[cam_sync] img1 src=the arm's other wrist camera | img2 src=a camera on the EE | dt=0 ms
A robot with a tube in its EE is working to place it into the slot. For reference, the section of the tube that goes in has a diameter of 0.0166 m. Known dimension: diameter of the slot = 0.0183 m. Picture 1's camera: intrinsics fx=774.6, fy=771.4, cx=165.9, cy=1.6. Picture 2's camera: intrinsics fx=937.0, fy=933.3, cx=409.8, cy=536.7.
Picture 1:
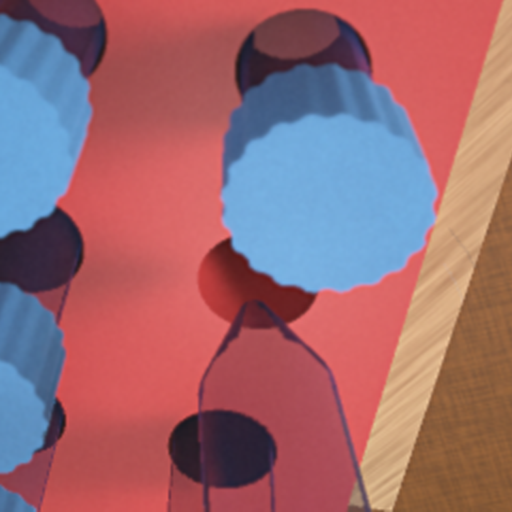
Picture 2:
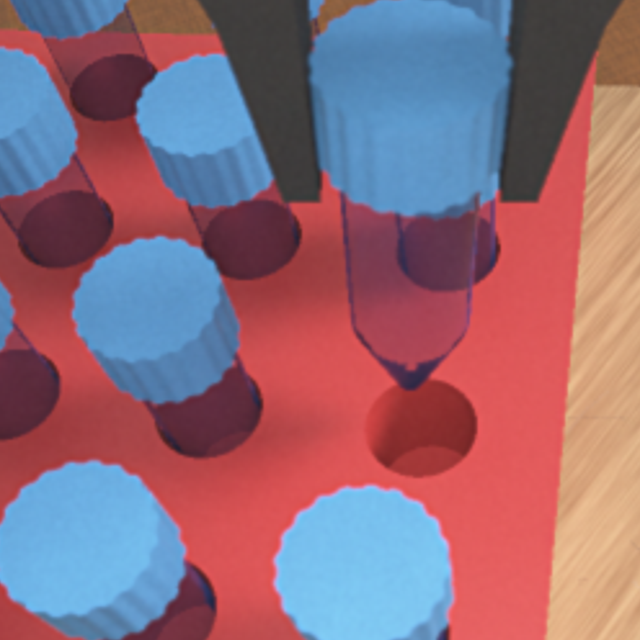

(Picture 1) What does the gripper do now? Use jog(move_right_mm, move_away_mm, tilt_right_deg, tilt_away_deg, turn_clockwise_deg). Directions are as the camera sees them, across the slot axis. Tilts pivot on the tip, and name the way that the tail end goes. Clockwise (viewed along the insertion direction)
jog(0.8, 2.9, -5, 4, 0)
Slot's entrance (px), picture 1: (258, 281)
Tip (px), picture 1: (253, 312)
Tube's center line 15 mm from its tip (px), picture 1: (267, 397)
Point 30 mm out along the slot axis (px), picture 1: (264, 463)
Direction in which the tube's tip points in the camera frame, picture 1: [0.00, -0.29, 0.96]
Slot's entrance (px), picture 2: (420, 426)
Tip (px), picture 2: (410, 379)
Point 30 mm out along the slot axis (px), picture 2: (403, 314)
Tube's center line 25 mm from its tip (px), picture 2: (410, 263)
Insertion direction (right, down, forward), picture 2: [0.08, 0.38, 0.92]
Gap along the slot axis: 0.0095 m
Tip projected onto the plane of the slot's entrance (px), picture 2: (415, 411)
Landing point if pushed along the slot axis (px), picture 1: (252, 266)
